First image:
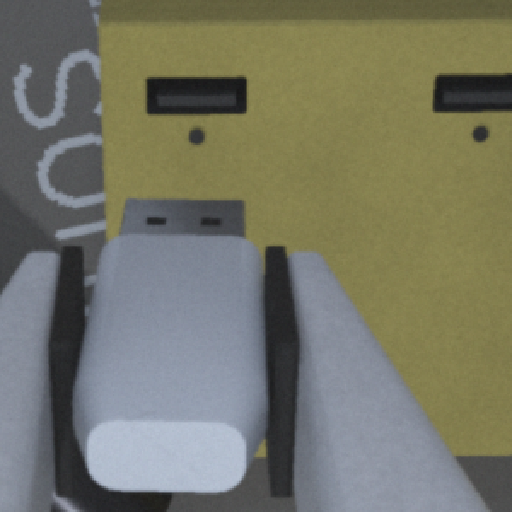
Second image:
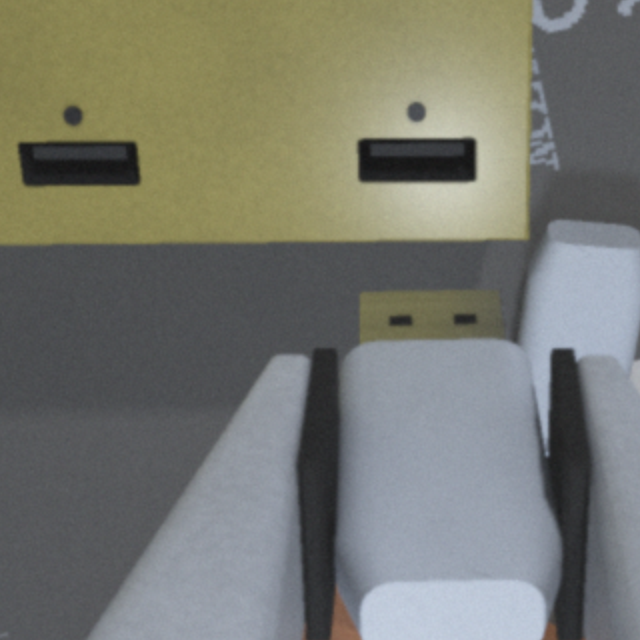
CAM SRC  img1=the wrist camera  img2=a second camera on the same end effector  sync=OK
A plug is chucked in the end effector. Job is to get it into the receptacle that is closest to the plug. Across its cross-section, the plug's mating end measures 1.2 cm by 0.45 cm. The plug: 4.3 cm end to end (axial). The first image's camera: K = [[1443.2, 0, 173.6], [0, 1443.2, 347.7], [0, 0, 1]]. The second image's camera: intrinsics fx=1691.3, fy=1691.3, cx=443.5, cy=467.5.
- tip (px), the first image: [185, 218]
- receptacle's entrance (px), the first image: [196, 95]
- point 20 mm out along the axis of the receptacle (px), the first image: [199, 161]
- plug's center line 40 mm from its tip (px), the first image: [168, 432]
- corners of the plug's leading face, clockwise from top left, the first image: [125, 197], [245, 199], [244, 240], [126, 238]
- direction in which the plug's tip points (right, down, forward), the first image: [0.04, -0.49, 0.87]
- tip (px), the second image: [430, 313]
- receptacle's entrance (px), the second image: [417, 160]
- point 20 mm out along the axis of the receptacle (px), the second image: [414, 236]
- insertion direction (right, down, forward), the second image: [0.00, -0.51, 0.86]
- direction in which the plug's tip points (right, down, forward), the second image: [-0.04, -0.53, 0.85]
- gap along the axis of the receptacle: 36 mm
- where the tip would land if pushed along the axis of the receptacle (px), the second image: [433, 165]
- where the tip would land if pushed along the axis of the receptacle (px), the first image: [183, 92]
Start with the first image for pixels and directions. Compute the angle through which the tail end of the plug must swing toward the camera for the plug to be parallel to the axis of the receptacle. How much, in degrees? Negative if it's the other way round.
-1.6
